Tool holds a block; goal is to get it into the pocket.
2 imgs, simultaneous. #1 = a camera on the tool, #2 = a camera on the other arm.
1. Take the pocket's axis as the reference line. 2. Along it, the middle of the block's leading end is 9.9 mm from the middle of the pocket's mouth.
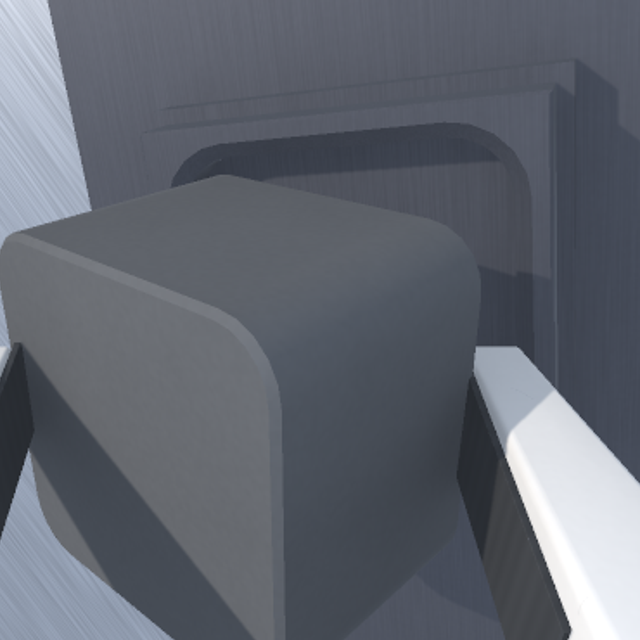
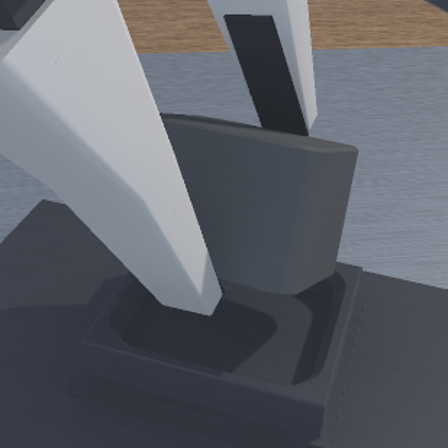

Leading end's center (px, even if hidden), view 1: [321, 356]
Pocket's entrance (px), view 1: [343, 314]
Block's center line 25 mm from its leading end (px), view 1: [157, 445]
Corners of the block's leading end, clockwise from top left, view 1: [203, 172], [484, 235], [451, 559], [218, 434]
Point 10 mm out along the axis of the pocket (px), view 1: [320, 344]
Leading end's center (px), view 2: [228, 261]
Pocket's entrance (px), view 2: [231, 300]
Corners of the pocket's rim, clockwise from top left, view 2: [171, 233], [341, 271], [307, 386], [107, 333]
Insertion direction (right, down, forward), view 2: [-0.04, 0.89, 0.45]
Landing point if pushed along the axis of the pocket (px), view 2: [224, 298]
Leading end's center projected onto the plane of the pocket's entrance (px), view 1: [343, 326]
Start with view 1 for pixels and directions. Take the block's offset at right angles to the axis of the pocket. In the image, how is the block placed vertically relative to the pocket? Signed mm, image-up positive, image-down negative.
-1.6 mm
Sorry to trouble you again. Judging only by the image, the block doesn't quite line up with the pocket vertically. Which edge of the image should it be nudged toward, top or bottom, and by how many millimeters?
Top, 1.6 mm
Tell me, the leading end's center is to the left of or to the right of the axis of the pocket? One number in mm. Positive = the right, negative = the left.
0.1
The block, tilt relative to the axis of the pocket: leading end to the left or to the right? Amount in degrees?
Right, 23°
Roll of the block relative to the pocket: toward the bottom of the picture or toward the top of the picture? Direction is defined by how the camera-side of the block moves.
Down
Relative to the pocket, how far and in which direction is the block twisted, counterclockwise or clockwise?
It's twisted 8° clockwise.
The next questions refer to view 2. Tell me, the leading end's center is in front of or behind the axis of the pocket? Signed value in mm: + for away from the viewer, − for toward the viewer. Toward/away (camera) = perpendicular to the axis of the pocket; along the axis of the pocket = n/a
0.5
